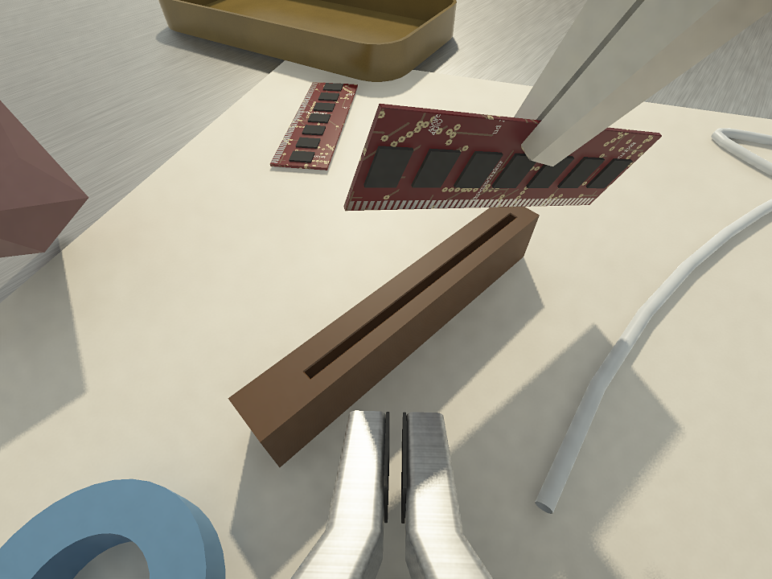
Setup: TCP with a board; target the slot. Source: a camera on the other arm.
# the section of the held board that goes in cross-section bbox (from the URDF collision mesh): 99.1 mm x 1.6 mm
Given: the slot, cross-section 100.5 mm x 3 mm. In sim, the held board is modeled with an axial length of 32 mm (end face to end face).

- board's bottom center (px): (486, 206)
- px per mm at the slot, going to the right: 2.9
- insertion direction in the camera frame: [0.01, 0.63, 0.78]
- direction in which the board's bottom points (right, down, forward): [-0.32, 0.52, 0.79]
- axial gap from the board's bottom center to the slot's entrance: 19.9 mm
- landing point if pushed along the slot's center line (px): (475, 248)
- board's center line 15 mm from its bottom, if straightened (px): (495, 166)
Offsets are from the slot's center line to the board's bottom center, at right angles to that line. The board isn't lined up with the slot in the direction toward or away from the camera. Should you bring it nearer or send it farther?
Nearer
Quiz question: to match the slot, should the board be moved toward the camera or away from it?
Toward it
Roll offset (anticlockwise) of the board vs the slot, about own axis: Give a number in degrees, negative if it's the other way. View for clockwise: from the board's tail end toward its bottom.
-23
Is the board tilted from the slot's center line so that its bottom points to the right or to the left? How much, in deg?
left, 20 deg
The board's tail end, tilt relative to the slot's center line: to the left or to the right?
right
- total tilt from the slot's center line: 20 deg
